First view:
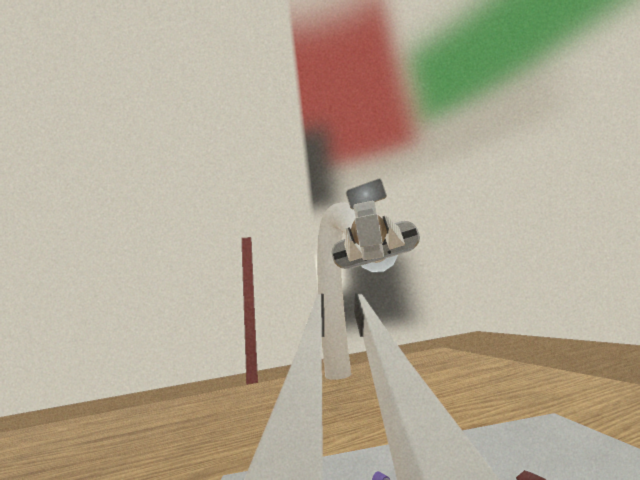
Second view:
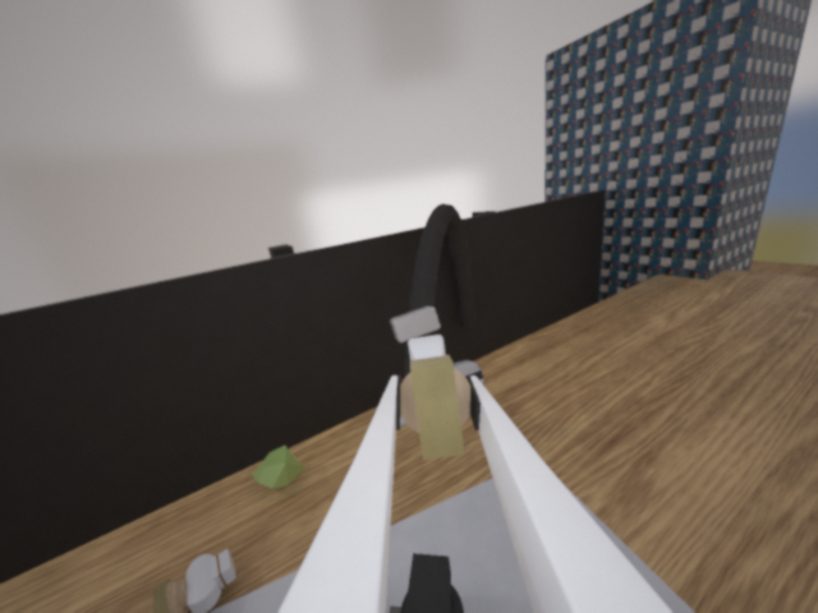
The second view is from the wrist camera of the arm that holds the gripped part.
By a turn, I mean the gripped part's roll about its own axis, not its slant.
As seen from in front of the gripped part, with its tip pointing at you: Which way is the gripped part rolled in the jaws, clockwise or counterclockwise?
Clockwise
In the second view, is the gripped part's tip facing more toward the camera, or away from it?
Away
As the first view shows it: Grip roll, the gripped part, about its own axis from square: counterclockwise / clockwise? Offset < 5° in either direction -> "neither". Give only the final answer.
Clockwise
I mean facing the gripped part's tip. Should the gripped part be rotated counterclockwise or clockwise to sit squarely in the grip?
Counterclockwise
